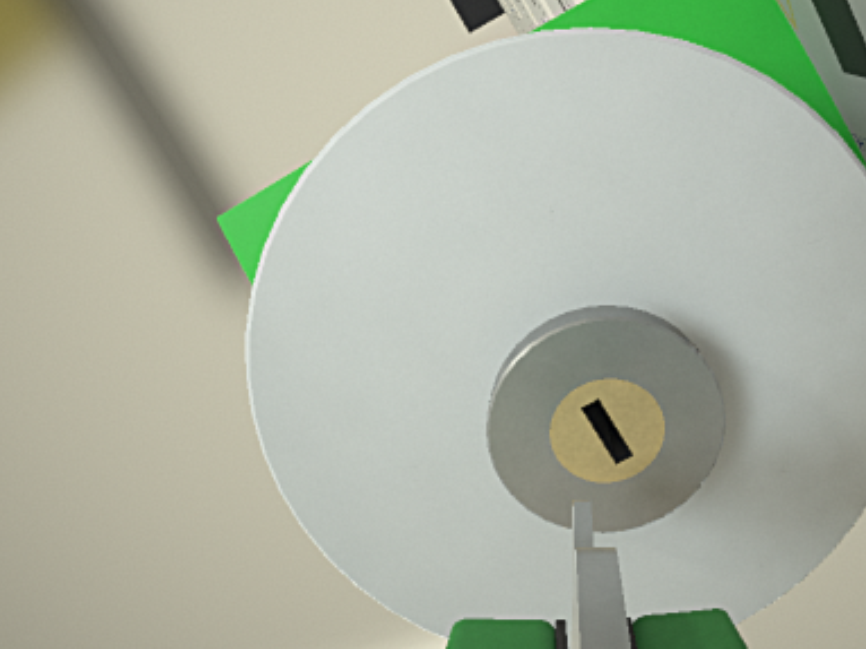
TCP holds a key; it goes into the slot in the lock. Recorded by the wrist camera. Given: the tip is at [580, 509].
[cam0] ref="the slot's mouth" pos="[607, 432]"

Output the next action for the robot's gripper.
Roll the key 30 degrees anticlockwise, as seen from its tail end. Shift the key 4.7 mm to the right and 5.4 mm nearer to the camera. Then push it straight in.
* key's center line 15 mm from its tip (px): [584, 575]
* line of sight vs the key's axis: 28 degrees
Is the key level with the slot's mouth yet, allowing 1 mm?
no
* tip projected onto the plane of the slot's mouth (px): [577, 474]
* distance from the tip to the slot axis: 7.1 mm
